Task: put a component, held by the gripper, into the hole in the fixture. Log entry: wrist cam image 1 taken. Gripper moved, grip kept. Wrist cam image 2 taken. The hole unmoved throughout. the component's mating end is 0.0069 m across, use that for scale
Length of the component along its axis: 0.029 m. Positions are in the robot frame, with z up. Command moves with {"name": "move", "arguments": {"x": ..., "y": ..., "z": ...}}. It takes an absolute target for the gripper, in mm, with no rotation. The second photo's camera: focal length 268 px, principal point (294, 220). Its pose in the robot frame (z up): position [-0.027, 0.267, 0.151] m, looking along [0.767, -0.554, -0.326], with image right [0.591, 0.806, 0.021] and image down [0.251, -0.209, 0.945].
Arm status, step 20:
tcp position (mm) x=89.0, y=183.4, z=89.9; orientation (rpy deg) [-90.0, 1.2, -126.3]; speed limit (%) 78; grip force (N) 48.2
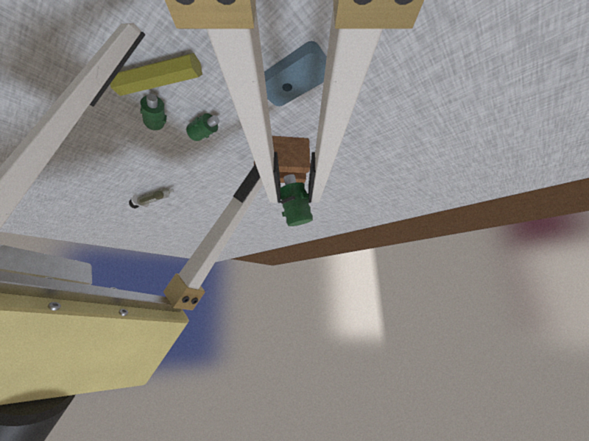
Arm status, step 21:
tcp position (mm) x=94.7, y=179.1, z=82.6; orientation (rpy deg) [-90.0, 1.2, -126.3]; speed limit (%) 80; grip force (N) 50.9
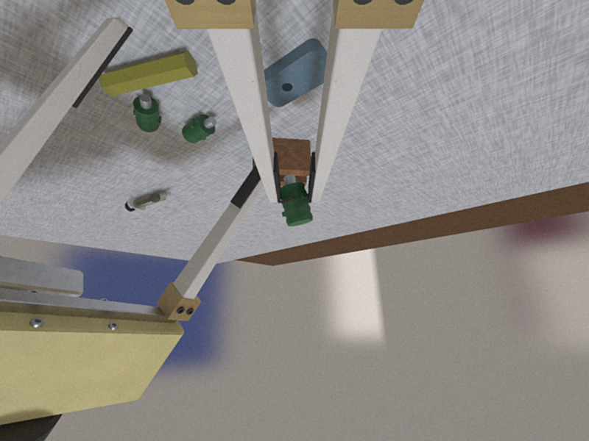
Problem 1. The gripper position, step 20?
x=89.0, y=183.4, z=89.9
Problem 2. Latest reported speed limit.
80%
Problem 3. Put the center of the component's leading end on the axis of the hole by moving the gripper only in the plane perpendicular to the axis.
{"name": "move", "arguments": {"x": 89.7, "y": 182.6, "z": 82.6}}
